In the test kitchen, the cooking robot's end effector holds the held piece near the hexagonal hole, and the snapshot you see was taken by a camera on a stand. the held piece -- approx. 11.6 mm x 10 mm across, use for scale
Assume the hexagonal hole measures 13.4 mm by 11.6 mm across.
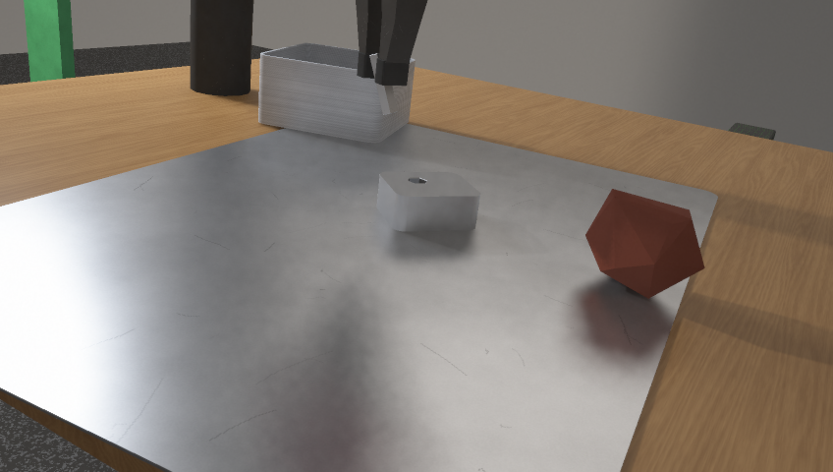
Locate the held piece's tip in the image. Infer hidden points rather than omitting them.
[390, 113]

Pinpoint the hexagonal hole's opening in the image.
[417, 180]

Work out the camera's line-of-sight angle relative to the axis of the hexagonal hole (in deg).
73°

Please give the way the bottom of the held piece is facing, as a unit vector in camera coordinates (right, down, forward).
[0.21, 0.95, 0.23]

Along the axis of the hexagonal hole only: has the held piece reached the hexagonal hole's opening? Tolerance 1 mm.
No

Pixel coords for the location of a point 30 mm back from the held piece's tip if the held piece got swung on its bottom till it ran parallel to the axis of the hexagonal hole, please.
[395, 66]

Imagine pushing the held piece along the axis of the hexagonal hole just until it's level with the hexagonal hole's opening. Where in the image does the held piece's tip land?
[384, 173]

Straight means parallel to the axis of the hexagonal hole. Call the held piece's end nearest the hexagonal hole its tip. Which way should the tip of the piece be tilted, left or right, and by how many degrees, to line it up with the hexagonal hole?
Left, 19 degrees

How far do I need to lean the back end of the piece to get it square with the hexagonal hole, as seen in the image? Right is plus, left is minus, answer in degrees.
19°

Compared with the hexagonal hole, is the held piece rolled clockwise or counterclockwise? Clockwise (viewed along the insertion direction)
Counterclockwise

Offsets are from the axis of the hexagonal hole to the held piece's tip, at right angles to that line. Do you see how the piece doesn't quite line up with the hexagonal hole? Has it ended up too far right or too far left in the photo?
It's ended up too far left.

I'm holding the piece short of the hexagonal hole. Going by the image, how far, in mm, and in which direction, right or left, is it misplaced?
22.4 mm, left

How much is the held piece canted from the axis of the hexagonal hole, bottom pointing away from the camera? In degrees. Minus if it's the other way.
-8

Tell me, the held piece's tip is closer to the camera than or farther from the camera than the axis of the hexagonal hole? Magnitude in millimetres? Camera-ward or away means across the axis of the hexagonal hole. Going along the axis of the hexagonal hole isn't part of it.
Farther, 8.3 mm

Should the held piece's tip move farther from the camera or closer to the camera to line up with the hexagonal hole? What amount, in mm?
Closer, 8.3 mm
